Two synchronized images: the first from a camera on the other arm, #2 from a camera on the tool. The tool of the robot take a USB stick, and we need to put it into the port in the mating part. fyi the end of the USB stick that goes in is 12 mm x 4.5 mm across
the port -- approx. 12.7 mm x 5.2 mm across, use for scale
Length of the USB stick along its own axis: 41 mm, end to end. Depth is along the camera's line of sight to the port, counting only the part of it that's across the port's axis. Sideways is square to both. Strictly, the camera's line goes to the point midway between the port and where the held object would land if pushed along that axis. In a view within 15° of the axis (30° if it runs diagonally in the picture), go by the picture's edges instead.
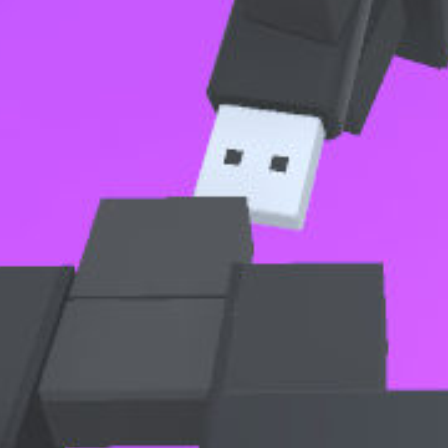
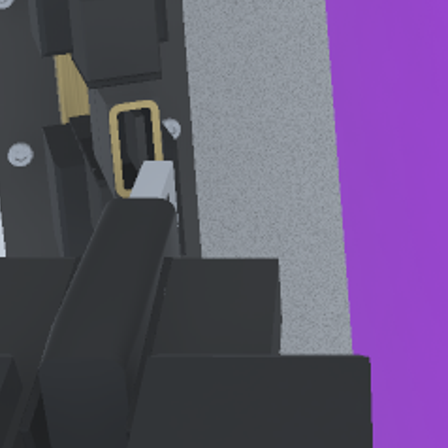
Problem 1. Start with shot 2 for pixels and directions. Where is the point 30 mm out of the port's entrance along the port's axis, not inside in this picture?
(183, 223)
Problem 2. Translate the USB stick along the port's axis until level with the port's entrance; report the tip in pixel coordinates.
(156, 186)
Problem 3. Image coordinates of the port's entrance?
(137, 149)
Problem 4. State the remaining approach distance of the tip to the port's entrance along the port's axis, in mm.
3.4 mm
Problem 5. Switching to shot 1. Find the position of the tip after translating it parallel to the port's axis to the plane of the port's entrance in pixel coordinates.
(243, 239)
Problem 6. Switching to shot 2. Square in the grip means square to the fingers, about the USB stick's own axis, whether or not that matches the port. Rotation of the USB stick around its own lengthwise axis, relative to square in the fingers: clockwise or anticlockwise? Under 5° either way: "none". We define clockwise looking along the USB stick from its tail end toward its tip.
none
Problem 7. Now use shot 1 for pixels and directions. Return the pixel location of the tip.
(247, 216)
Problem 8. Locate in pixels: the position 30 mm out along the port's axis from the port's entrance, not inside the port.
(220, 52)
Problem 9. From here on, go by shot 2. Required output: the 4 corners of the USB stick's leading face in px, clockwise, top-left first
(143, 160), (173, 160), (178, 227), (150, 227)
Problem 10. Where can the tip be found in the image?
(161, 194)
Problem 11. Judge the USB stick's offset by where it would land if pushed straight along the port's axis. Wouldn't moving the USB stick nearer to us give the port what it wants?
Yes
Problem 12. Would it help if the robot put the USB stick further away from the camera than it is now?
No
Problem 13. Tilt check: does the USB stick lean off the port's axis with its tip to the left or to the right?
Right
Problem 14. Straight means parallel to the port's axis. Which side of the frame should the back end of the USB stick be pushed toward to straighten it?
Right
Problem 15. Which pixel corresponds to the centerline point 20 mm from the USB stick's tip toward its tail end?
(131, 280)
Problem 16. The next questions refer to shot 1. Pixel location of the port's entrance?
(178, 224)
